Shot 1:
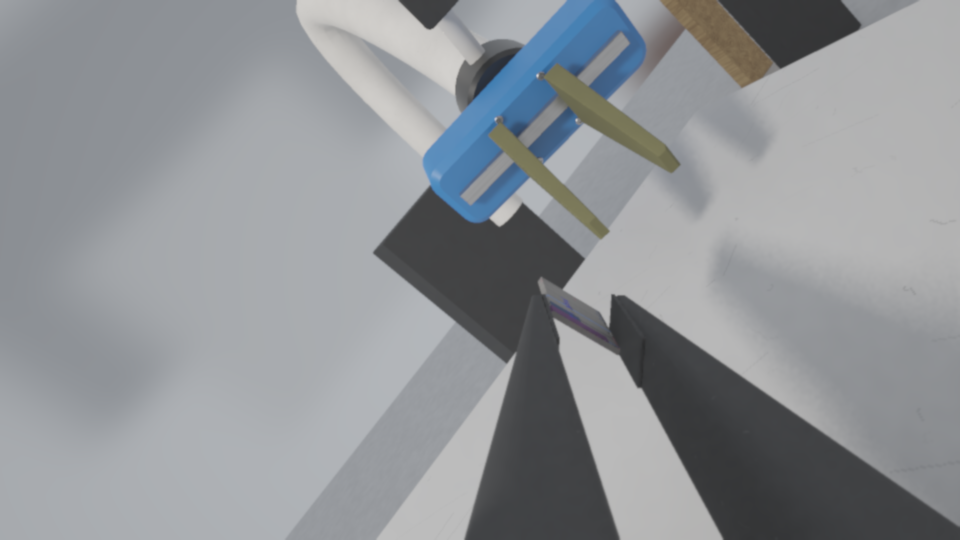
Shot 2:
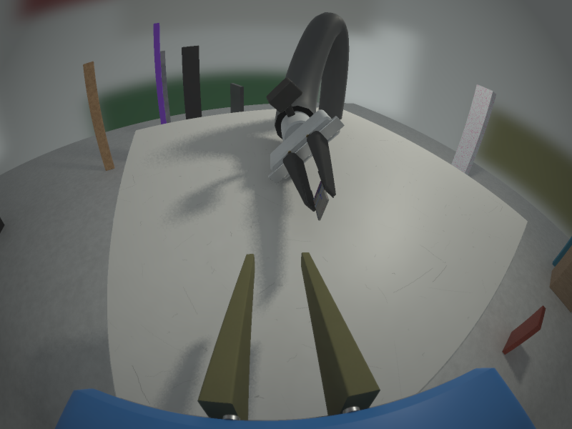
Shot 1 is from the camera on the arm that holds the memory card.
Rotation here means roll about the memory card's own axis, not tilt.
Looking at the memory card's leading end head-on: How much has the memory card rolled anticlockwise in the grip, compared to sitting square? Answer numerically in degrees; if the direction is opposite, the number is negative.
32
